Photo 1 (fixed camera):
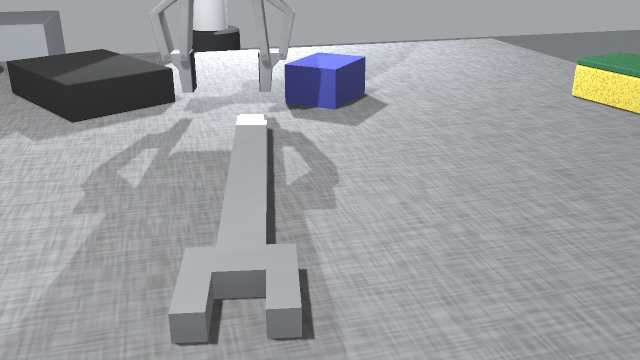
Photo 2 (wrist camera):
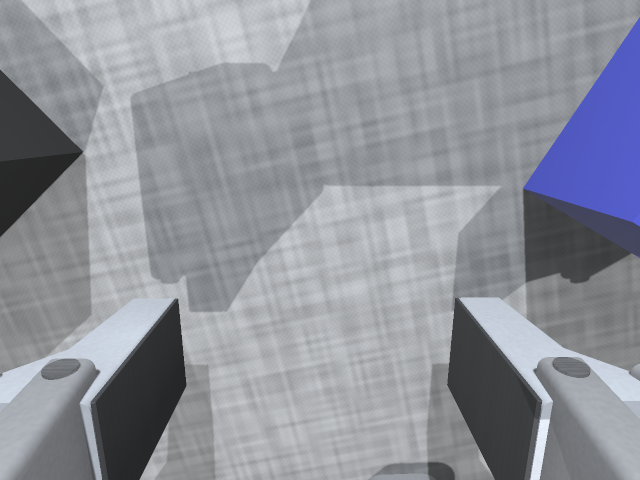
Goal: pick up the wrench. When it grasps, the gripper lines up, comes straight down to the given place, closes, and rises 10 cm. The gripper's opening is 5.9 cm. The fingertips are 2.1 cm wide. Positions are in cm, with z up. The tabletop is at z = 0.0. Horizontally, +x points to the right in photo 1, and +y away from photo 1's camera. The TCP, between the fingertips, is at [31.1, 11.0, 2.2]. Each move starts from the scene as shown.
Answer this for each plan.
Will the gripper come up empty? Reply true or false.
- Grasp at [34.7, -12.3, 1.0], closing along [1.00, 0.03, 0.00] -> false
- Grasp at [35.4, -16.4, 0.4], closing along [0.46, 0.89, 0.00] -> true
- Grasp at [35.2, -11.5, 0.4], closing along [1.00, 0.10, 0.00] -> false
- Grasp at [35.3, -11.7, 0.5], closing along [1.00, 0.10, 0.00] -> false
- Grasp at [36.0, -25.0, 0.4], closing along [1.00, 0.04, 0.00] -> true
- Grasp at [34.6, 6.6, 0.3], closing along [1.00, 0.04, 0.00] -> true
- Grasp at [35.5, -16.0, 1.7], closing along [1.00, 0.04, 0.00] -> true
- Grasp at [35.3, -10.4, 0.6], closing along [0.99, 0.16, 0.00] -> false
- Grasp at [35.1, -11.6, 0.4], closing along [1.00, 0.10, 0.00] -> false
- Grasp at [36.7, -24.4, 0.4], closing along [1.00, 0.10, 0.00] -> true
